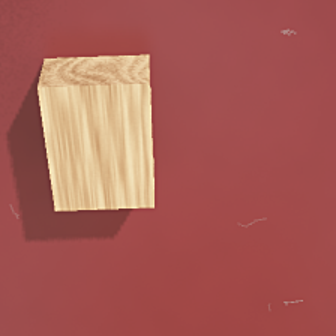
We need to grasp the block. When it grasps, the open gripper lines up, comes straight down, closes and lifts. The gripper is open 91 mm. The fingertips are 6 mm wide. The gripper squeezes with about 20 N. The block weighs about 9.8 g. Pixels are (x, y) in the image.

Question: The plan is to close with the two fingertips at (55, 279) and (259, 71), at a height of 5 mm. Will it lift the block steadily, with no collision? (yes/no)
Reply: no
